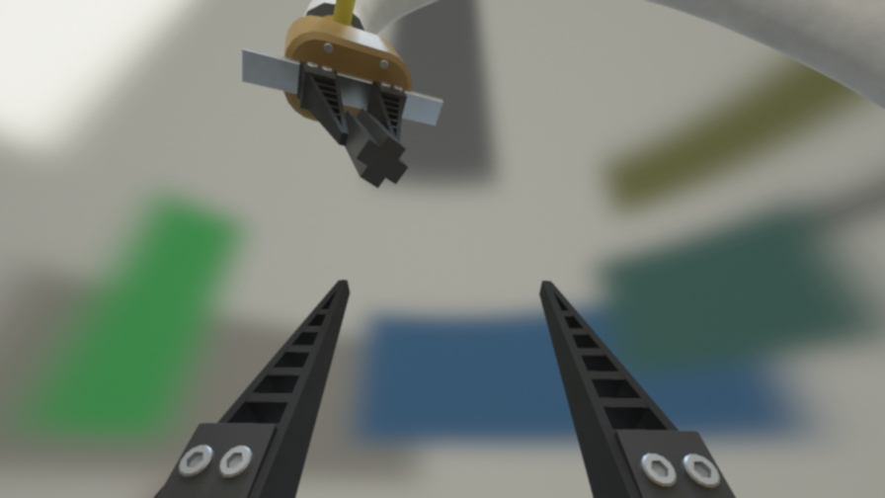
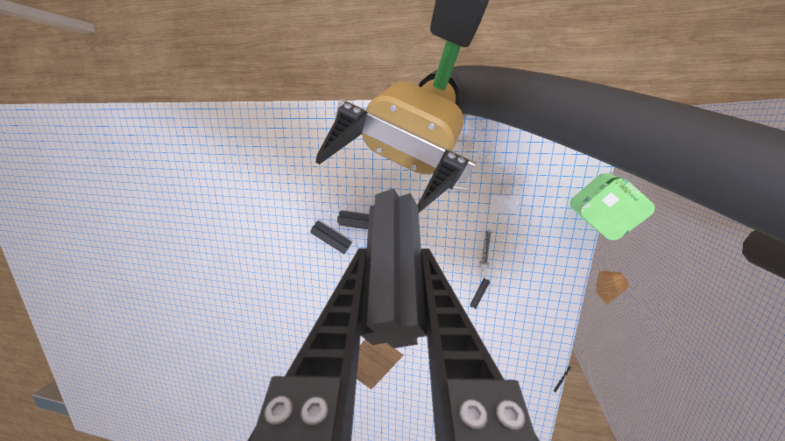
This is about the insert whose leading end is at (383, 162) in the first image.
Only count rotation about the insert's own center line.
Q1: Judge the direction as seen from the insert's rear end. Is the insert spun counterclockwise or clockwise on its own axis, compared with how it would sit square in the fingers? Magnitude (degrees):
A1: counterclockwise, 24 degrees
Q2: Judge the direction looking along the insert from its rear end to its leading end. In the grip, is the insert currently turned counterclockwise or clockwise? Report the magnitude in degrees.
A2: counterclockwise, 24 degrees
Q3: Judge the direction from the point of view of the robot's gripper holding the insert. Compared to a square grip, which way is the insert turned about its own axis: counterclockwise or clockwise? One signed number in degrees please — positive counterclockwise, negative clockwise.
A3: +24
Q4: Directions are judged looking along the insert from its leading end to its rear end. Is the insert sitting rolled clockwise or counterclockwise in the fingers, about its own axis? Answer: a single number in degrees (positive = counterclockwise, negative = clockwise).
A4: -24
